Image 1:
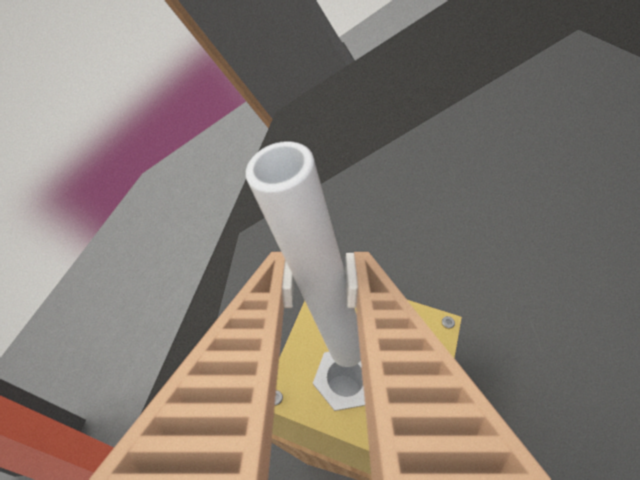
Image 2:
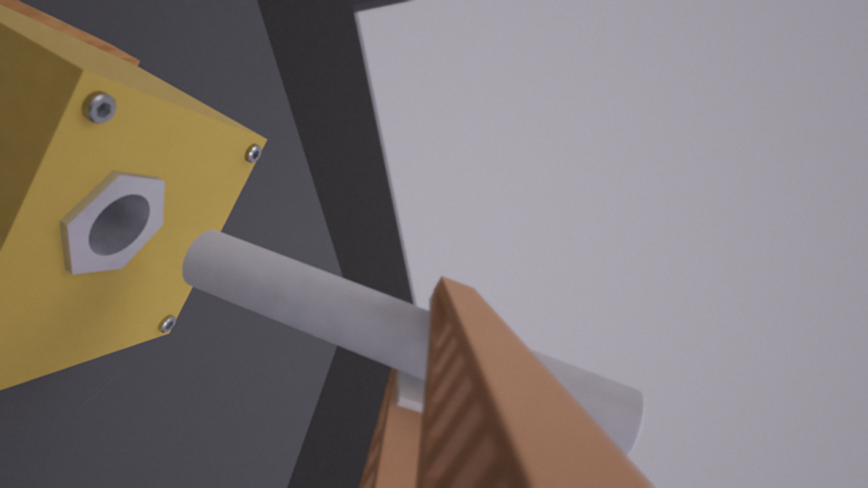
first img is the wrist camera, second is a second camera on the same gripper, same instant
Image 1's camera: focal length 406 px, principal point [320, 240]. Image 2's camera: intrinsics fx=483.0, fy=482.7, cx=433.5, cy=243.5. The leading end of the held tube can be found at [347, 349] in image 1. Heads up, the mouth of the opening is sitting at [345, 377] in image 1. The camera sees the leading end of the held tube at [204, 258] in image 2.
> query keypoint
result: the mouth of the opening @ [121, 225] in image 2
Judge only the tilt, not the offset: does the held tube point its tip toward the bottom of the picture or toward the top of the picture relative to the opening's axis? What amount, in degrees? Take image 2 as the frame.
down, 8 deg
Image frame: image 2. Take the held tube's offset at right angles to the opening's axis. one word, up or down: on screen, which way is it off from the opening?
up
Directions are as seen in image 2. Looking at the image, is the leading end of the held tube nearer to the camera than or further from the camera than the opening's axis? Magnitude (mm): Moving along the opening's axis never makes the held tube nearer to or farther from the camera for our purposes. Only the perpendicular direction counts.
further, 4 mm
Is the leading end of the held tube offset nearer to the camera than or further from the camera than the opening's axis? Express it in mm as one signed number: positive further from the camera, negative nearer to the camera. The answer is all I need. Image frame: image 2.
4
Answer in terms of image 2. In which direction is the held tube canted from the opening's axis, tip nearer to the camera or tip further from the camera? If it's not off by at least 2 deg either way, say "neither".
further
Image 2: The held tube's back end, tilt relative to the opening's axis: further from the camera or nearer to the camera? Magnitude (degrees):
nearer, 7 deg
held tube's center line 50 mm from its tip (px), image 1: [324, 287]
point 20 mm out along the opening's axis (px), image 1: [348, 360]
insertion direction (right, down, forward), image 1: [0.00, 0.59, 0.80]
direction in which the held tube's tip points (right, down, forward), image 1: [0.19, 0.58, 0.79]
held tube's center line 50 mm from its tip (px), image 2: [399, 334]
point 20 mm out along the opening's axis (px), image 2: [193, 268]
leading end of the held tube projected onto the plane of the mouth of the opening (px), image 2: [138, 219]
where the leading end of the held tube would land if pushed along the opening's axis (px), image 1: [345, 365]
